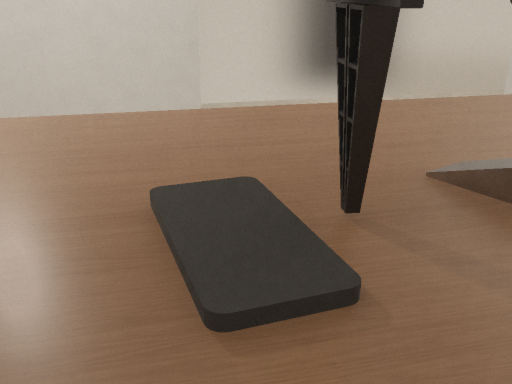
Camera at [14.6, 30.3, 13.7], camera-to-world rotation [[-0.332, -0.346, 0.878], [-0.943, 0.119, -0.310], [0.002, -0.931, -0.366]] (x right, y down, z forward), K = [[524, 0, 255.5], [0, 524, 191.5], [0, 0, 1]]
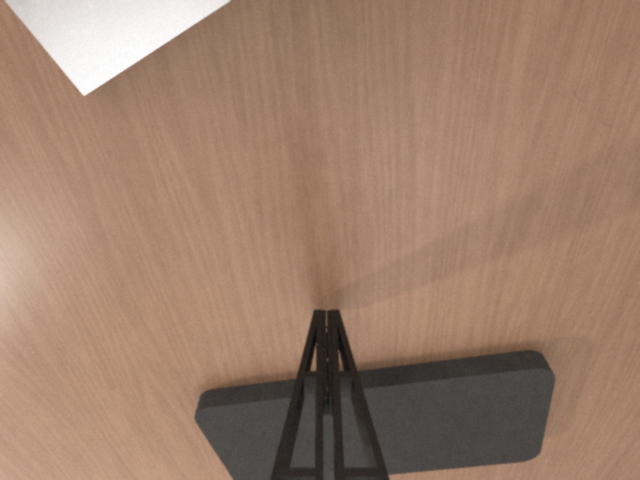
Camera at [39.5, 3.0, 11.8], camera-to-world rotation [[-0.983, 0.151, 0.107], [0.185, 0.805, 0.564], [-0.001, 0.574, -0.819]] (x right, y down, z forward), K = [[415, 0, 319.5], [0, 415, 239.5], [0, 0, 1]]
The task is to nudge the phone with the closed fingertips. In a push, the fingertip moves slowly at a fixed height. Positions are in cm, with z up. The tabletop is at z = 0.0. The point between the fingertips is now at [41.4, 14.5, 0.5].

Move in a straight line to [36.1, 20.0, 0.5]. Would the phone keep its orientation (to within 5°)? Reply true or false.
false
